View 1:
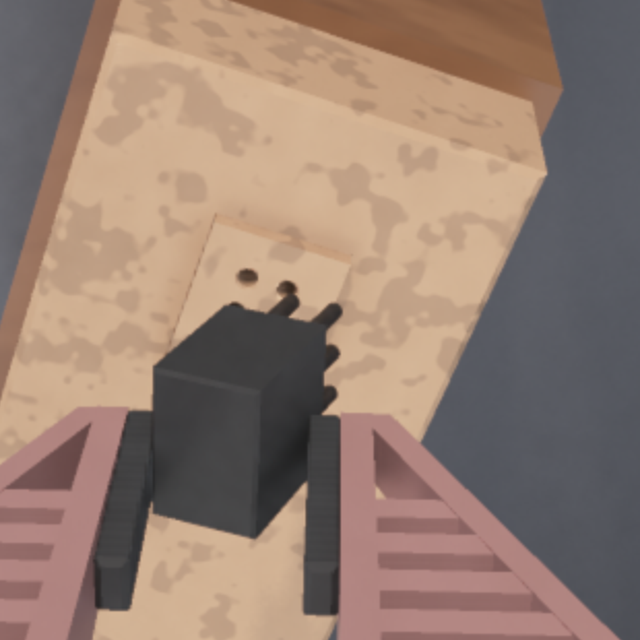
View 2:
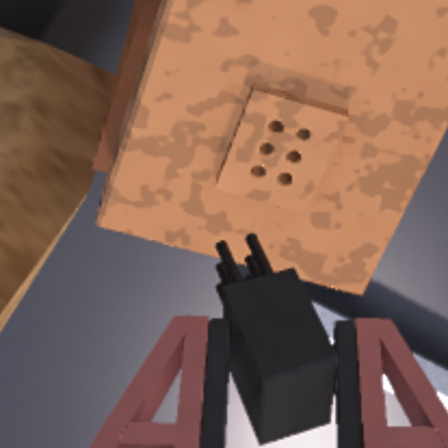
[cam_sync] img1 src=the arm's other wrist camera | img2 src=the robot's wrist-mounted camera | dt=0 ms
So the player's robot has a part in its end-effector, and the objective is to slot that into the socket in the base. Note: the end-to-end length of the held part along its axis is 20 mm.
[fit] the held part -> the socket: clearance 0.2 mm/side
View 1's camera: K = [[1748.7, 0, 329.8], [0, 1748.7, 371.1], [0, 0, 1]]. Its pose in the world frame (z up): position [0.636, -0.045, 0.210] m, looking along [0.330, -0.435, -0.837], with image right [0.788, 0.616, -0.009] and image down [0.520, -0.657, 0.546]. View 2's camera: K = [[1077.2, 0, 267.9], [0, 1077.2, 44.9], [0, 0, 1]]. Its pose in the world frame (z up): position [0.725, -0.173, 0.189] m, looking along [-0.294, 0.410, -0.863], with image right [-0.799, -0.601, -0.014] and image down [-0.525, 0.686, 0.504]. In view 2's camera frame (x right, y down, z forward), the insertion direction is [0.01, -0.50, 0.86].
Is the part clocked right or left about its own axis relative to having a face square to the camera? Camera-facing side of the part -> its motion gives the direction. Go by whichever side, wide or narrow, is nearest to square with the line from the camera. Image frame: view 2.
right
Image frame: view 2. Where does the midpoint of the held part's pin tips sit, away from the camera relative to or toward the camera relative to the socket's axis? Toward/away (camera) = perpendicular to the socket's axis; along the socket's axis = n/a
away
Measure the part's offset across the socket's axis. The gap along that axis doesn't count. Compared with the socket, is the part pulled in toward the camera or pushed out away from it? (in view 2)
Pushed out
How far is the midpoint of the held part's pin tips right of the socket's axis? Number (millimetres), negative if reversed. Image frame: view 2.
-5
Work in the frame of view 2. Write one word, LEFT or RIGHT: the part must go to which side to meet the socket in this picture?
RIGHT
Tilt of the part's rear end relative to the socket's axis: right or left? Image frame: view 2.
right
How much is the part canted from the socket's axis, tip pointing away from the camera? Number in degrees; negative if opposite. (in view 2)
-7
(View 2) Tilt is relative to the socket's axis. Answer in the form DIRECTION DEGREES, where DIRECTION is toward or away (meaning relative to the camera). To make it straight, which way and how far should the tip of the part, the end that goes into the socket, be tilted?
away 7
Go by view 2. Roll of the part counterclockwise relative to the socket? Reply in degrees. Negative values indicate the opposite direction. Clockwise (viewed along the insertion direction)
+18
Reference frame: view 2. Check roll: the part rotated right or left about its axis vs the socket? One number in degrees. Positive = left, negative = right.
+18
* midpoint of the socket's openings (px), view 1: [254, 318]
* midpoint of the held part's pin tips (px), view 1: [311, 347]
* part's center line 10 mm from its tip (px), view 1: [259, 399]
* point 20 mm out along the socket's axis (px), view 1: [242, 455]
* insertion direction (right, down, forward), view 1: [0.01, -0.55, 0.84]
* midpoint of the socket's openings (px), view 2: [280, 153]
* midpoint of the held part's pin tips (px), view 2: [235, 261]
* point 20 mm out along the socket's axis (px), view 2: [279, 265]
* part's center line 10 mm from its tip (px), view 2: [265, 329]
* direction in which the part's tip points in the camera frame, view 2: [-0.35, -0.58, 0.74]
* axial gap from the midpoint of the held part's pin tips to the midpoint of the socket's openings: 13 mm
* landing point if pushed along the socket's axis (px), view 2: [239, 189]
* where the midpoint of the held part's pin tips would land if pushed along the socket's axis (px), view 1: [314, 262]
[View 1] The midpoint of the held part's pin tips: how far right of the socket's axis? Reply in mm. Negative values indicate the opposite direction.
+5
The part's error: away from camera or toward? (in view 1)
Toward the camera.
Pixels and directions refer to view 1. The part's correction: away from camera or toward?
Away from the camera.
